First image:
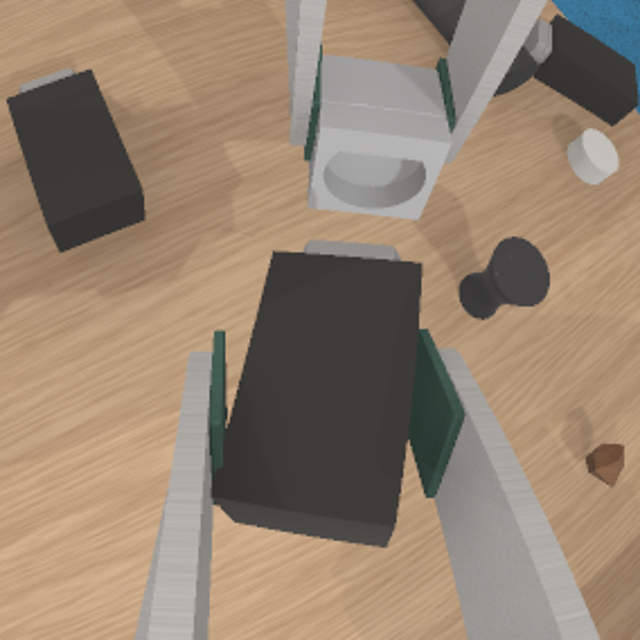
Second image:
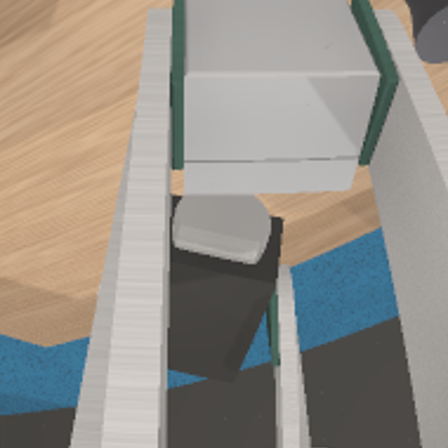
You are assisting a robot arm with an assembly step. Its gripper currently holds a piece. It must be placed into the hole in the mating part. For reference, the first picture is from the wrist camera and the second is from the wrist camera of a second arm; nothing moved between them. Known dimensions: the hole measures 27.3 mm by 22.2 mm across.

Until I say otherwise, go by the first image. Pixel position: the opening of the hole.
(374, 177)
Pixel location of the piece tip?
(352, 260)
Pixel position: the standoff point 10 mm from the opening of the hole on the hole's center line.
(376, 207)
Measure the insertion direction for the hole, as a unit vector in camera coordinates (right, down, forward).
[0.11, -0.89, 0.44]
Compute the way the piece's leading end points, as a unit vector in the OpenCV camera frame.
[0.24, -0.83, 0.50]
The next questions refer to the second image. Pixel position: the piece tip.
(224, 215)
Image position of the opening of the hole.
(260, 136)
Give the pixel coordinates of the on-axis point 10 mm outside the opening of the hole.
(256, 168)
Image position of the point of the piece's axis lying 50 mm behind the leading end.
(194, 323)
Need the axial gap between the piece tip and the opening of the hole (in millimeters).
26.7 mm
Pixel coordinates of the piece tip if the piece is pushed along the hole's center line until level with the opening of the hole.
(231, 138)
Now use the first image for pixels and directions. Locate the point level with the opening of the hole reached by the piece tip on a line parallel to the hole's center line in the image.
(351, 173)
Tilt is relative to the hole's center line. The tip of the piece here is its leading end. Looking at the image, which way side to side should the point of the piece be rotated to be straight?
Left
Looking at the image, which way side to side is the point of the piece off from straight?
Right
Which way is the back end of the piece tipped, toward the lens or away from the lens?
Toward the lens
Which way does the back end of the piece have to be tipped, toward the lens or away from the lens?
Away from the lens
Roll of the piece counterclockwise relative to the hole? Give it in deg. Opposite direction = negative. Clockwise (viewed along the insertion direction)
12
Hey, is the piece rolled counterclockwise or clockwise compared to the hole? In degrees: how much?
counterclockwise, 12°
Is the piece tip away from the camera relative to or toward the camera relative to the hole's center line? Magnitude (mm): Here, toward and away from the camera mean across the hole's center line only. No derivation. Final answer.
toward, 1.7 mm
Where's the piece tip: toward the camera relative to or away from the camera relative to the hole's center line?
toward
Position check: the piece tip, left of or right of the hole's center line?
left
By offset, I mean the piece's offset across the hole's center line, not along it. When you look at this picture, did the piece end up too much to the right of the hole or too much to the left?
left
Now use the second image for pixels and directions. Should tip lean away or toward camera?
toward
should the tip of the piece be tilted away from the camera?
no
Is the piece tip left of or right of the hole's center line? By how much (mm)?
left, 6.2 mm
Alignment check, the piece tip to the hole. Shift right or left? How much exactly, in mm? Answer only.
right, 6.2 mm
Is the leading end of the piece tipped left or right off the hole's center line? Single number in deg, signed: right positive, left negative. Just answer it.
7
